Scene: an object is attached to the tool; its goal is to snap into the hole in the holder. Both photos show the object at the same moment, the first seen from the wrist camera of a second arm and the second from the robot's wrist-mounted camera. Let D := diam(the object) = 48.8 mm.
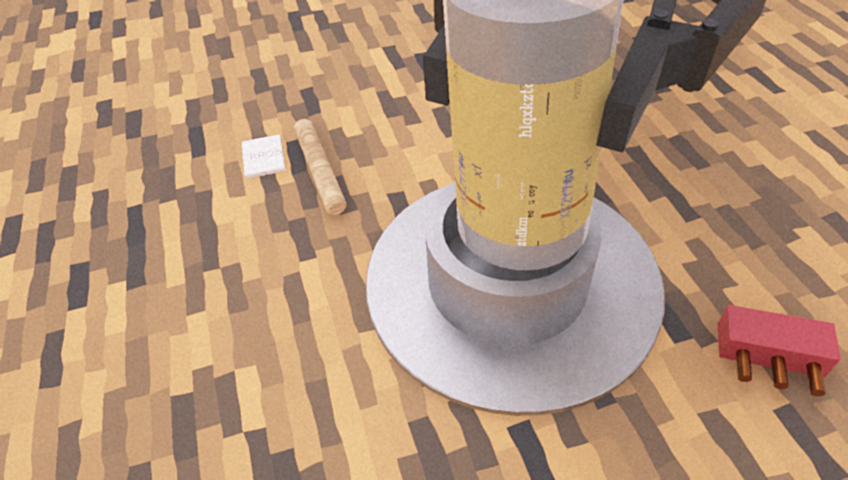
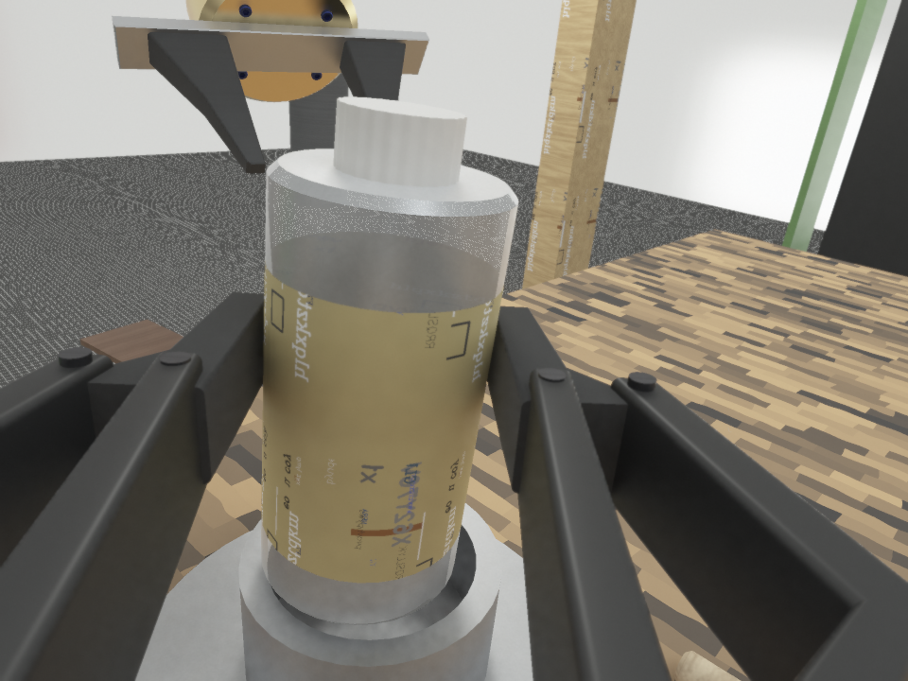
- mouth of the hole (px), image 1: (512, 225)
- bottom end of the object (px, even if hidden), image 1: (522, 224)
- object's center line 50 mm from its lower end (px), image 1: (526, 116)
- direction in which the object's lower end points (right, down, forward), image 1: [0.09, 0.68, 0.73]
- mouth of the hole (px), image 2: (374, 553)
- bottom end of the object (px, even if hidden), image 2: (359, 552)
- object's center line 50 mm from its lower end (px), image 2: (376, 382)
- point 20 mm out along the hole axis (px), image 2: (377, 491)
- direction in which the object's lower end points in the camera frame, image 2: [-0.14, 0.90, 0.41]
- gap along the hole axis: 1.2 mm
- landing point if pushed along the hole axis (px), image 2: (359, 556)
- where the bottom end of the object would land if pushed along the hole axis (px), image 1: (522, 226)
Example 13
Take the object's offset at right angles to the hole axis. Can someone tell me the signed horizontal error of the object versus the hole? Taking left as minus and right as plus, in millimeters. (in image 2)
-3.7 mm
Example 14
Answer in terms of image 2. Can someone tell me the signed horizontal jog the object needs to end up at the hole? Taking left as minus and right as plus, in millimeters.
+3.7 mm
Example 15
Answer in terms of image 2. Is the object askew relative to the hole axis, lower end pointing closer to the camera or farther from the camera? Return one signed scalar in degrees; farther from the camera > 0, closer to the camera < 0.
0
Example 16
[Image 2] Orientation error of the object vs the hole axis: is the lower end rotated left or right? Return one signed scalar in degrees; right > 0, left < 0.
-3
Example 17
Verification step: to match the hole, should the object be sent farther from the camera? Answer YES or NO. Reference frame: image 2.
YES
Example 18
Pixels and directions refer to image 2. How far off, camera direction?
0.9 mm too close to the camera.
